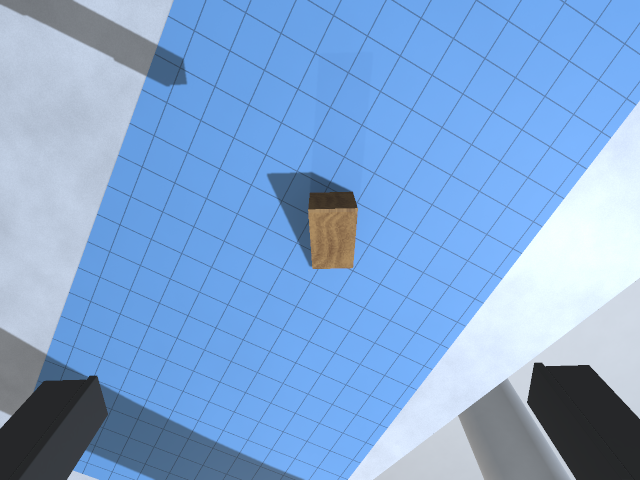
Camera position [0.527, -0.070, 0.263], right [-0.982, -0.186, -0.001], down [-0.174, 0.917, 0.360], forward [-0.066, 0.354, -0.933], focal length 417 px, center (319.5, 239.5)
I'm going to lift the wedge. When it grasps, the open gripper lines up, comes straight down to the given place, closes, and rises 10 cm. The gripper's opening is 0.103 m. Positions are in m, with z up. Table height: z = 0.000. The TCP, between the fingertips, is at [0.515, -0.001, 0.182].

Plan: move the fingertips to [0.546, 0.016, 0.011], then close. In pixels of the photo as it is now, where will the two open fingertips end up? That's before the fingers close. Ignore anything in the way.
[184, 218] and [346, 212]

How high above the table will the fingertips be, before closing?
0.011 m

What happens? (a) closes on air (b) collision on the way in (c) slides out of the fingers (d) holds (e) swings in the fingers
b

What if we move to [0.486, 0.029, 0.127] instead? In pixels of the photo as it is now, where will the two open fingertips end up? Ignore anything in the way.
[245, 367] and [505, 359]

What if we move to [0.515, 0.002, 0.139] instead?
[164, 313] and [466, 304]
